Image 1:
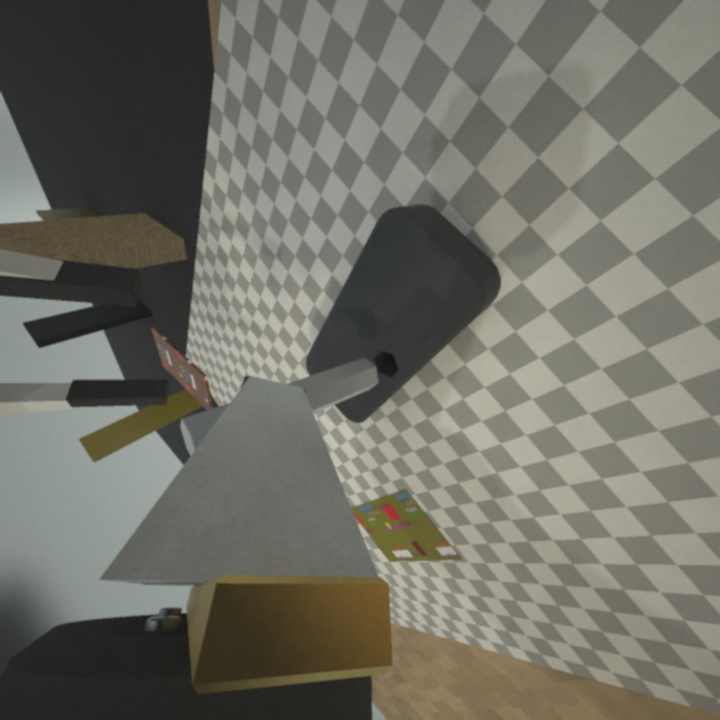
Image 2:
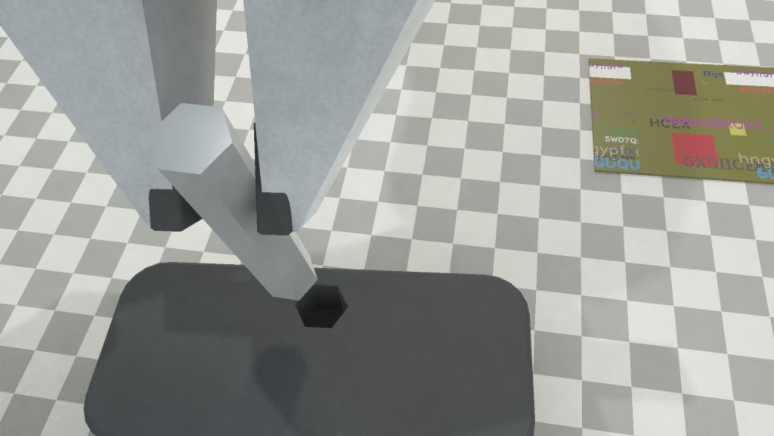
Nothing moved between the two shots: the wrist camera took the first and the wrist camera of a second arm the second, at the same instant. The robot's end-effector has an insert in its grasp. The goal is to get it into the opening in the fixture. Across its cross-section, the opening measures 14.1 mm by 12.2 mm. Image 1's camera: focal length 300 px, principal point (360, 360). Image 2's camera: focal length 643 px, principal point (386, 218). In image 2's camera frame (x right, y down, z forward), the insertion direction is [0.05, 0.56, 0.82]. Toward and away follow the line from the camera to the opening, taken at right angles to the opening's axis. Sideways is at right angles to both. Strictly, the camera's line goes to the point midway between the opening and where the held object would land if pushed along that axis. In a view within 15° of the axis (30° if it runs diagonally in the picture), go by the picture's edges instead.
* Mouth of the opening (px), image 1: (385, 364)
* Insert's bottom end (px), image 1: (367, 373)
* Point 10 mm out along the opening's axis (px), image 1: (372, 373)
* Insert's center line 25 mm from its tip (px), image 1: (316, 392)
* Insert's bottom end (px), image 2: (291, 275)
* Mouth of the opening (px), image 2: (321, 305)
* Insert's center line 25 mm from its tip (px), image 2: (264, 238)
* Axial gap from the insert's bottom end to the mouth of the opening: 16.8 mm
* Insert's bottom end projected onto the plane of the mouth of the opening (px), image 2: (302, 306)
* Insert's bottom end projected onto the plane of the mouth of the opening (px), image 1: (390, 357)

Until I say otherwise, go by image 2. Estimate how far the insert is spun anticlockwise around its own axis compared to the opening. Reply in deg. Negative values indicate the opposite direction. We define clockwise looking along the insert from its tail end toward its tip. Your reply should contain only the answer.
-6.6

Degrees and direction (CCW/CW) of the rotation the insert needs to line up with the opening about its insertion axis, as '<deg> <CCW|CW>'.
6.6 CCW

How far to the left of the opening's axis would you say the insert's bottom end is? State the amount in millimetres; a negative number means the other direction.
4.7

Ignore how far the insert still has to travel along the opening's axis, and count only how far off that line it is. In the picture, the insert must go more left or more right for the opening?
More right

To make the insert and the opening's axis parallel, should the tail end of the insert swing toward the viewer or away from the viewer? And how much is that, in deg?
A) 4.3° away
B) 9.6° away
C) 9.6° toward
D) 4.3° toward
B

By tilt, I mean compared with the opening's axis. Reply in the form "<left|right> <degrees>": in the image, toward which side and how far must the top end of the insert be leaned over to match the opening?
right 5.9

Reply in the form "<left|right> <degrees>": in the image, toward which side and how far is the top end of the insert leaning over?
left 5.9
